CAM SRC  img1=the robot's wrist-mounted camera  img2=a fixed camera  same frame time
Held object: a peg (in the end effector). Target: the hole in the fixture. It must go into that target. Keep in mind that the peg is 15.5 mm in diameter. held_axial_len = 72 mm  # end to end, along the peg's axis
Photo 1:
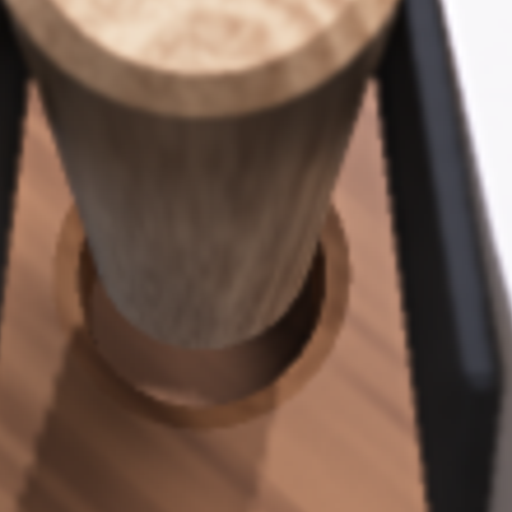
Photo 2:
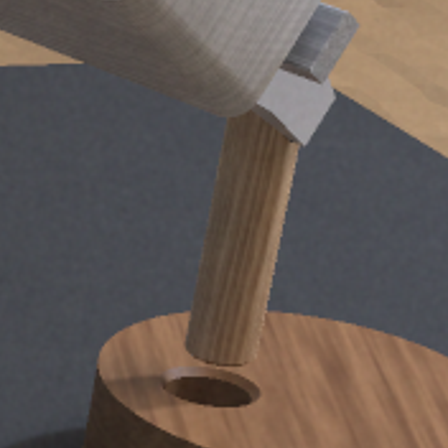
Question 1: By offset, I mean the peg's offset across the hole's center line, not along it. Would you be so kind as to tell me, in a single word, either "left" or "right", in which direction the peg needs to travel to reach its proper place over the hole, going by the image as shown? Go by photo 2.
left

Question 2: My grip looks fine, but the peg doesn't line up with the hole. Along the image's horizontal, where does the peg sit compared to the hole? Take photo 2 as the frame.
To the right of it.

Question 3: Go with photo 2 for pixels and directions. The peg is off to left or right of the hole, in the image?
Right

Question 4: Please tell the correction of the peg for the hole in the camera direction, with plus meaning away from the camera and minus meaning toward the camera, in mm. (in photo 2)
-0.9 mm

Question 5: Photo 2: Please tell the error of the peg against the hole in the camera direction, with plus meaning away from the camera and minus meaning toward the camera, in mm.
+0.9 mm

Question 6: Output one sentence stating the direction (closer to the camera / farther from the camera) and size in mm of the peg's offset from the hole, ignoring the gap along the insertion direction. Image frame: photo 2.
The peg is 0.9 mm farther from the camera.
